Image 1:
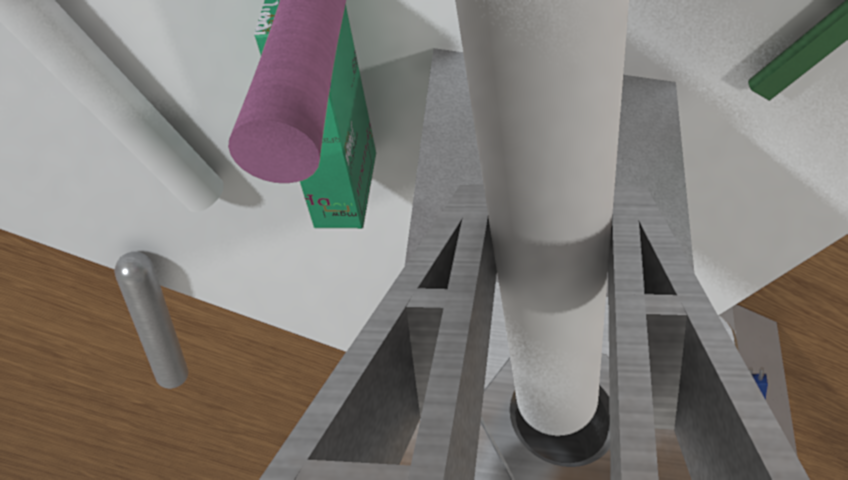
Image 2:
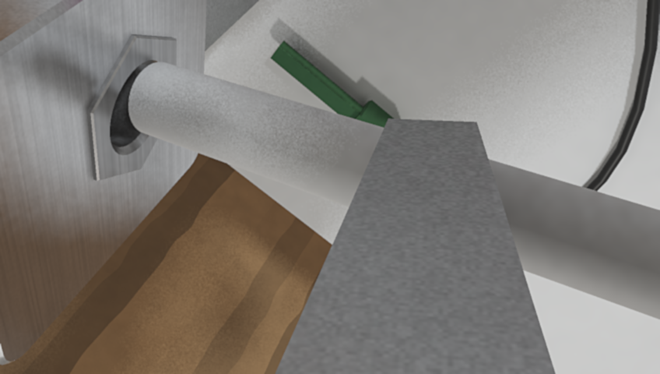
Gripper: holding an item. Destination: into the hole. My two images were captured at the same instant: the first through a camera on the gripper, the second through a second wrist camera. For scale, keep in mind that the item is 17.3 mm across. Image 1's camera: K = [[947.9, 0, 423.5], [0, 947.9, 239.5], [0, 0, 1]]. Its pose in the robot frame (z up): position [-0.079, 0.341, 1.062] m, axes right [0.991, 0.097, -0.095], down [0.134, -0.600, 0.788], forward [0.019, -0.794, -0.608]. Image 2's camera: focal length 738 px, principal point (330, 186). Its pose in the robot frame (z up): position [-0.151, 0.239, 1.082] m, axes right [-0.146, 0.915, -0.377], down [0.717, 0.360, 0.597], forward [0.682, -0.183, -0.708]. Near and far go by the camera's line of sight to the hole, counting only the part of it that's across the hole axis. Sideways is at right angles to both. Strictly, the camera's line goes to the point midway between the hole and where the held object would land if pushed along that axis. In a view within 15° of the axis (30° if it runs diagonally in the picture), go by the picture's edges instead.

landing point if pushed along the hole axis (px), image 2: (146, 94)
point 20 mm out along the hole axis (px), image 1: (585, 369)
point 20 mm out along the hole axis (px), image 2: (215, 138)
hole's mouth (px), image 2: (139, 108)
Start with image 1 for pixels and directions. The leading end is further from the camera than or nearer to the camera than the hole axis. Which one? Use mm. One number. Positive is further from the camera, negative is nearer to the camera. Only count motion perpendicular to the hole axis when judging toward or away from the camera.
2.2
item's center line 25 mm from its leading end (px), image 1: (555, 353)
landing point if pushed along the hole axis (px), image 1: (554, 401)
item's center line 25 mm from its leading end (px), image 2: (240, 126)
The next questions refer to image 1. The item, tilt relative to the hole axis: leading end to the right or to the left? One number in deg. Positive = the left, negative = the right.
-8
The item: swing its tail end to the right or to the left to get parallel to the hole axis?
right
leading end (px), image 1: (557, 395)
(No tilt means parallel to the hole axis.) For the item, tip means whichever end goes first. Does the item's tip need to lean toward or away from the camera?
It needs to lean toward the camera.
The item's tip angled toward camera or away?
away
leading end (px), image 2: (155, 98)
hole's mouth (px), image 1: (563, 415)
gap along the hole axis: 2.5 mm
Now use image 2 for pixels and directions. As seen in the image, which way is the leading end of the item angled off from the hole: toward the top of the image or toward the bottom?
bottom
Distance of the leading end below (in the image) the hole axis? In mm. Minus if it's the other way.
-3.5
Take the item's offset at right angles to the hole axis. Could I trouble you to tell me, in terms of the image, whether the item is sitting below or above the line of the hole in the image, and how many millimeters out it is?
Above, 3.5 mm
